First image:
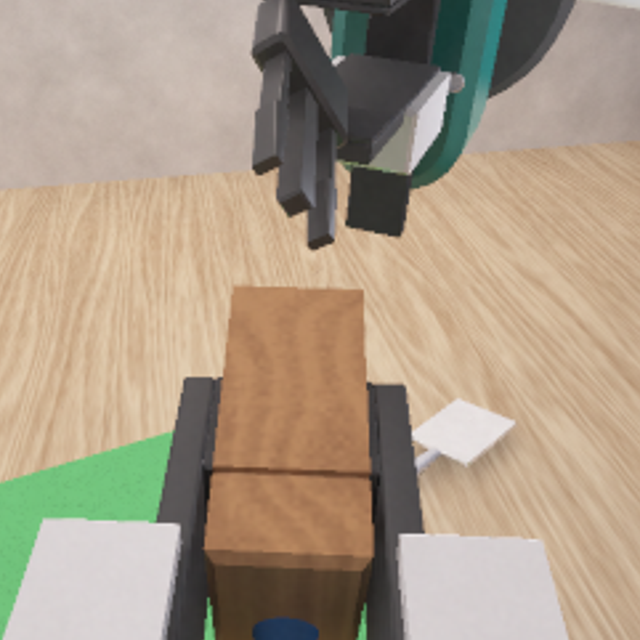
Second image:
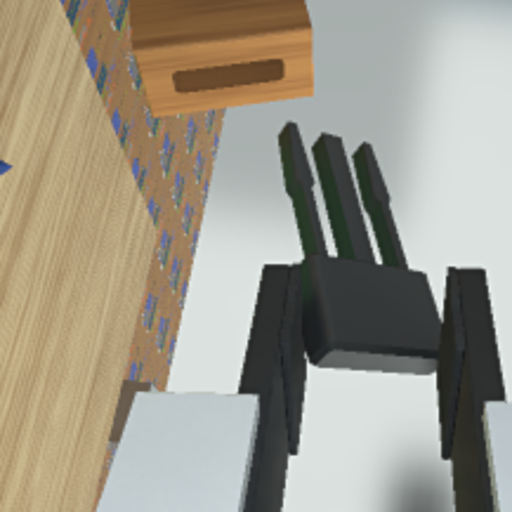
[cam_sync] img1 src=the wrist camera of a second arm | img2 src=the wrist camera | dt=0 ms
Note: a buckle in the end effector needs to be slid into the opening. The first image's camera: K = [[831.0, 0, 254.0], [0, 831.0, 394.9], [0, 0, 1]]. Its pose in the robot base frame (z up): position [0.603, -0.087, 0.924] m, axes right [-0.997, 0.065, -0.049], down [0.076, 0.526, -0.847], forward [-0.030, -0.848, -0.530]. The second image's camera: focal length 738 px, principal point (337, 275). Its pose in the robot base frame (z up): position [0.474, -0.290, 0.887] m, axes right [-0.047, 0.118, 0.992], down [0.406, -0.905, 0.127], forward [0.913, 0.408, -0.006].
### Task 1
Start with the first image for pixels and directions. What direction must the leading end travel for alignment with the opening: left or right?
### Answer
Right
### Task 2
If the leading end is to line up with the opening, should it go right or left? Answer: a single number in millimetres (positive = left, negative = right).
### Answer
-1
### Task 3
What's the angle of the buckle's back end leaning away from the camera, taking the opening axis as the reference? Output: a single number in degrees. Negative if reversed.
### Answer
-1
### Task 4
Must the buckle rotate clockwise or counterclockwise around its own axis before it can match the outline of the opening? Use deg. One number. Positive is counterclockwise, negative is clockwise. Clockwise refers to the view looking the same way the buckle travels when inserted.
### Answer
31
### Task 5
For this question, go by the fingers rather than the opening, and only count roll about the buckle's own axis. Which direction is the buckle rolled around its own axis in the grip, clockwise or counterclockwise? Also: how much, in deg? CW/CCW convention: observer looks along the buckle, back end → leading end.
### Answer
33° clockwise
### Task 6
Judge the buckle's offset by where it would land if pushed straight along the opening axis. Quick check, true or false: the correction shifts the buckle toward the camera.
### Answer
False
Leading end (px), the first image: (294, 205)
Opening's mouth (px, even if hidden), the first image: (294, 368)
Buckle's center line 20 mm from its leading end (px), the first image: (299, 131)
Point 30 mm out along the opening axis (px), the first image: (299, 242)
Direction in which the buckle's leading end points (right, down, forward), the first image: [-0.07, 0.77, -0.64]
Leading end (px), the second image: (325, 140)
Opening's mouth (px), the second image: (229, 76)
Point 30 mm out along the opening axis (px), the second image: (249, 194)
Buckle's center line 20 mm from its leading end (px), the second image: (347, 224)
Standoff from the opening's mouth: 19 mm
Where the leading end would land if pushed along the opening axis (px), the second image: (307, 69)
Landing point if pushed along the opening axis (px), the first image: (291, 291)
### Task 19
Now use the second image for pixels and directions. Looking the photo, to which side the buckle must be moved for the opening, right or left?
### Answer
Left
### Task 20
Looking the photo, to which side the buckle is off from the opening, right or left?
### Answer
Right
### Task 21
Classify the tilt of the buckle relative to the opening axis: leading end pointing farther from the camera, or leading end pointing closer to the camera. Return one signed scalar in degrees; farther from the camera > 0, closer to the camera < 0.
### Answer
1
